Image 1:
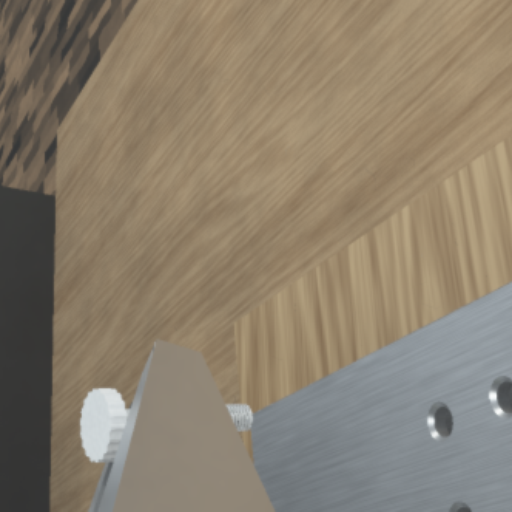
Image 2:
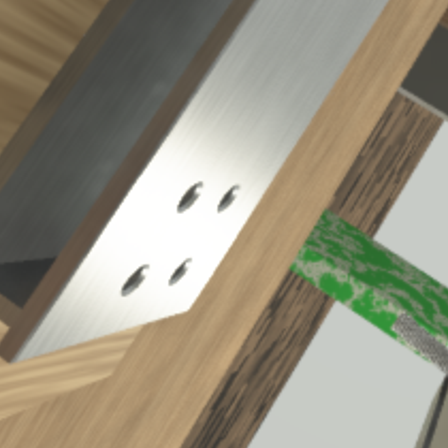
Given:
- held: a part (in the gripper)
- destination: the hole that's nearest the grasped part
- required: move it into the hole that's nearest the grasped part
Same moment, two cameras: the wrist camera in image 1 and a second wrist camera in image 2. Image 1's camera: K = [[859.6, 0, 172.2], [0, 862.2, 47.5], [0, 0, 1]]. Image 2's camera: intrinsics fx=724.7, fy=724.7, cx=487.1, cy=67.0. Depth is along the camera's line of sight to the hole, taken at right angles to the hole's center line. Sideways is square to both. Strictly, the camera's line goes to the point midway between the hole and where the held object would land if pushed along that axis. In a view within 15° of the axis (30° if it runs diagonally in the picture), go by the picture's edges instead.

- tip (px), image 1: (245,417)
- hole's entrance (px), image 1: (440,421)
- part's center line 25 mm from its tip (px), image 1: (104,424)
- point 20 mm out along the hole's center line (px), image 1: (347,412)
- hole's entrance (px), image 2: (228,198)
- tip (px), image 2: (398,320)
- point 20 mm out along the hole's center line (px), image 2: (313,254)
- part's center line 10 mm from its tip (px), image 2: (440,356)
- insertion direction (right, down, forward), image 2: [-0.85, -0.50, 0.15]
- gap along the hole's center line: 40.4 mm
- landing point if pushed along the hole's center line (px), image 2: (220,202)
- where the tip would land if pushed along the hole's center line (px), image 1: (446,435)
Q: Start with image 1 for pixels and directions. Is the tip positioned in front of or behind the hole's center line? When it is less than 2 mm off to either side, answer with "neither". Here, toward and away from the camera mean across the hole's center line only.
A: neither
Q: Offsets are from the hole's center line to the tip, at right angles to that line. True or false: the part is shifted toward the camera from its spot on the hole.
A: True
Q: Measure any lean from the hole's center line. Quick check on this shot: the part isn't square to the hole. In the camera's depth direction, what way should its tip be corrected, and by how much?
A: Toward the camera, 6°
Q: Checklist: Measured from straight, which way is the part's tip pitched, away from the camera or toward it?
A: The tip is pitched 6° away from the camera.
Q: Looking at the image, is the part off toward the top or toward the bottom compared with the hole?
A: It's off toward the bottom of the image.
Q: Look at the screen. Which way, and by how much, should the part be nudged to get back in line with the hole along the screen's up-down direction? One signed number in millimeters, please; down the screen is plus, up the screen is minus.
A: -2.2 mm
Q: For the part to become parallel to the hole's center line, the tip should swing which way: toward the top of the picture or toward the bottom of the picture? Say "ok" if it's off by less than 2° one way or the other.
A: down
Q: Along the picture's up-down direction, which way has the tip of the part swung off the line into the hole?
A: Upward
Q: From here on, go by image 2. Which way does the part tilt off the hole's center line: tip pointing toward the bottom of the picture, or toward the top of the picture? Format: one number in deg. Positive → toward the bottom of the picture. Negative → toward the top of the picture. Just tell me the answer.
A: -6
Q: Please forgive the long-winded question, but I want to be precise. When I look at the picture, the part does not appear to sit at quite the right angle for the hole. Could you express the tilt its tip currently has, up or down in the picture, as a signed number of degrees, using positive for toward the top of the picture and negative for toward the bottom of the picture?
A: +6°
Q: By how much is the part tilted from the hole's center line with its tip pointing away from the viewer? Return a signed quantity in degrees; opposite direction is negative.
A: 7
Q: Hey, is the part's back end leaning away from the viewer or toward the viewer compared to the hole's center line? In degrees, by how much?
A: toward, 7°
